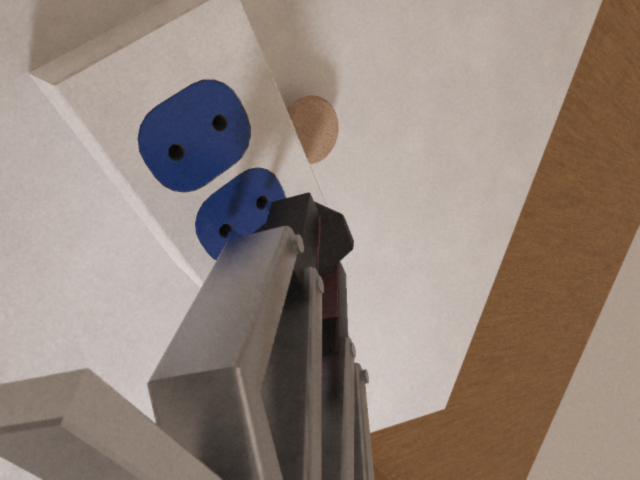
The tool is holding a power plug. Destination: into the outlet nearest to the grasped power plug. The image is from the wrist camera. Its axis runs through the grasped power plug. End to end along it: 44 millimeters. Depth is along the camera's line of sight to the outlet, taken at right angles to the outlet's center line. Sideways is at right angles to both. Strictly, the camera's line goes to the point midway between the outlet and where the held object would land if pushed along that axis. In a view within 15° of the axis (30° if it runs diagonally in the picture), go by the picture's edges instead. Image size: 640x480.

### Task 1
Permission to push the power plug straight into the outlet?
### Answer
Yes. It's lined up and straight, so slide it straight in.
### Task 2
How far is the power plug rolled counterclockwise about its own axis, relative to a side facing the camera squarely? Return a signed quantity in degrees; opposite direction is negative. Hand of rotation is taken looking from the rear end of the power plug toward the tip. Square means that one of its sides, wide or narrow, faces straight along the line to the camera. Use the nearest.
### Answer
-24
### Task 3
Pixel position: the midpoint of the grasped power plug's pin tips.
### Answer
[250, 220]
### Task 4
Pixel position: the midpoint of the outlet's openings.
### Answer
[244, 216]
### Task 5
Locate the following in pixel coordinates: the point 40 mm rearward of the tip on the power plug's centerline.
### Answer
[311, 257]
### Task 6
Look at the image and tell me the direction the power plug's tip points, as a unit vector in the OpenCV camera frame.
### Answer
[-0.61, -0.34, 0.72]
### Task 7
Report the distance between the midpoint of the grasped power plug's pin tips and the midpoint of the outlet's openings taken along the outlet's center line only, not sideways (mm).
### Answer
5 mm
